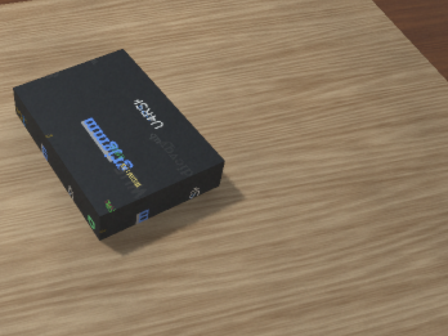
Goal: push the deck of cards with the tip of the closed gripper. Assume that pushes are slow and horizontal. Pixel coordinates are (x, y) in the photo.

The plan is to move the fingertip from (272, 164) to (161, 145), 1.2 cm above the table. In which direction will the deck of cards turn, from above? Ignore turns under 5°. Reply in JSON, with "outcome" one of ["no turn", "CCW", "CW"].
{"outcome": "CW"}
